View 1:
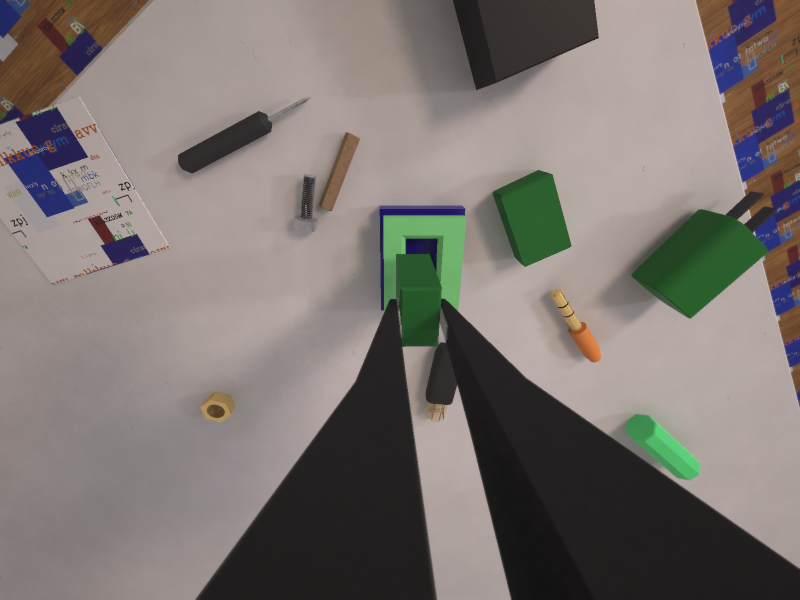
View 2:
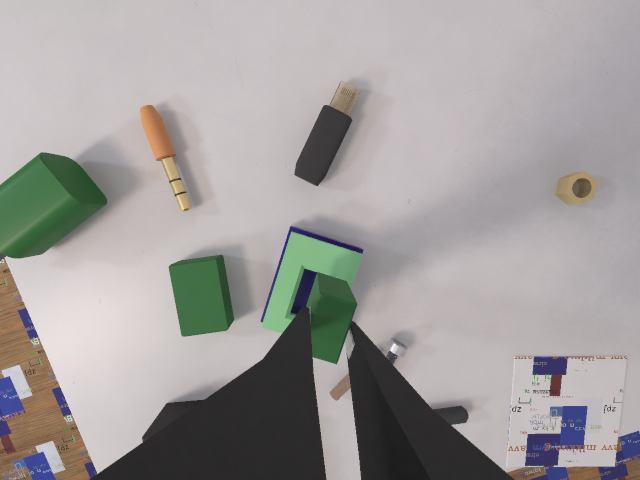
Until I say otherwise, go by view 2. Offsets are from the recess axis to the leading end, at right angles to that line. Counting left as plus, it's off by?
-6 mm
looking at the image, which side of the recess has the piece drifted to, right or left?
right
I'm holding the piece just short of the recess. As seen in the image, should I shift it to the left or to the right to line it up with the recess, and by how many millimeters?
To the left, 6 mm
